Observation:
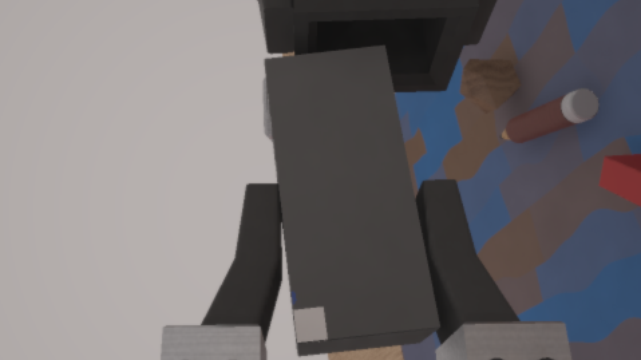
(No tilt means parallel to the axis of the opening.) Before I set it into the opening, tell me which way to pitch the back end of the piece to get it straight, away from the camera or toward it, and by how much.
Toward the camera by 2.6°
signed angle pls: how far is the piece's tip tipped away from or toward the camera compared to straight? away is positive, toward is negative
-2.6°
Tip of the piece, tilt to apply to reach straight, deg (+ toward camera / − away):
-2.6°
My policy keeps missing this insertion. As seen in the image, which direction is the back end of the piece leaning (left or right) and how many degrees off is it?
Right, 5.5 degrees
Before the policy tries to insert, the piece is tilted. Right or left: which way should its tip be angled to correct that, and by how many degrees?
Right, 5.5 degrees
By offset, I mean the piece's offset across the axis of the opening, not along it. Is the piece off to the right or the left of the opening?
It's off to the left.
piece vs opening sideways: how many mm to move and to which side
12.4 mm, right
